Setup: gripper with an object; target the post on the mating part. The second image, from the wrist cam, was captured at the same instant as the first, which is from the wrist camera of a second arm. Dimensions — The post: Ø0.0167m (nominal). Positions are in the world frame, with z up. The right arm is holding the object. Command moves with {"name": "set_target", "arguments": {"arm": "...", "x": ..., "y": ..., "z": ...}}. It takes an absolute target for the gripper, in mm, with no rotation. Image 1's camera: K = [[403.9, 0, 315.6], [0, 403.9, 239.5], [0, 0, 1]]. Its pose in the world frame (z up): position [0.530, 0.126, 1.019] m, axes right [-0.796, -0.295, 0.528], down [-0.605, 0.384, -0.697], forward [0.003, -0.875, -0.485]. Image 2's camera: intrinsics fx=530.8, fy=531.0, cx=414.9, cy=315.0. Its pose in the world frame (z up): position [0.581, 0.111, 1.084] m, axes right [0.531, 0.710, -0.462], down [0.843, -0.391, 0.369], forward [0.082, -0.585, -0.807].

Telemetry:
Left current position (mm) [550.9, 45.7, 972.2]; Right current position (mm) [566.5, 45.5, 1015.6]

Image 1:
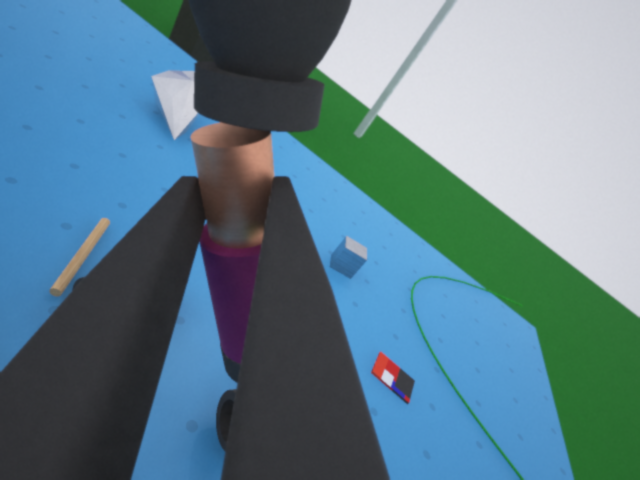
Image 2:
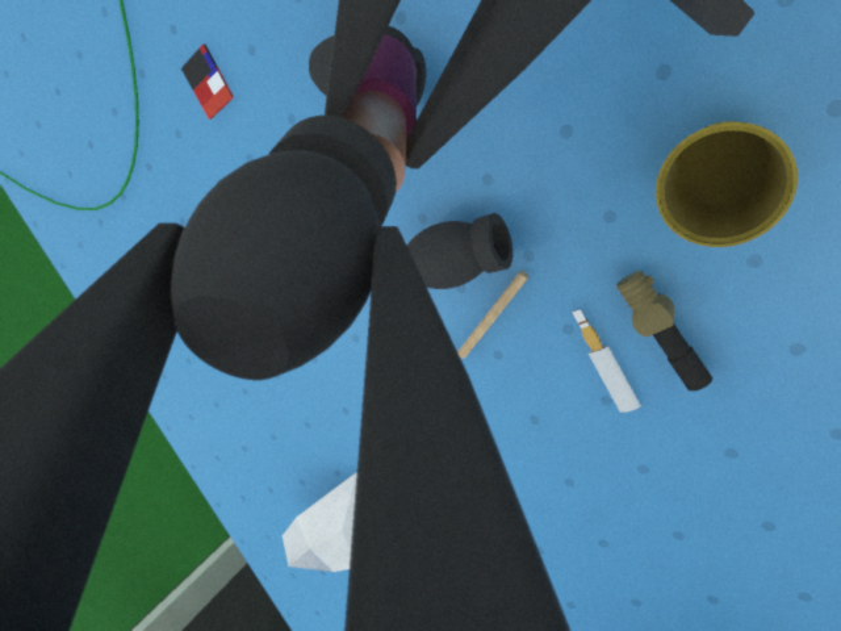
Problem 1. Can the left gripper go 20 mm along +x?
{"name": "set_target", "arguments": {"arm": "left", "x": 570.9, "y": 45.7, "z": 972.2}}
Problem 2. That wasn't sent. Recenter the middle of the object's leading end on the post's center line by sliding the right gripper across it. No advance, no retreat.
{"name": "set_target", "arguments": {"arm": "right", "x": 569.9, "y": 49.6, "z": 1012.7}}
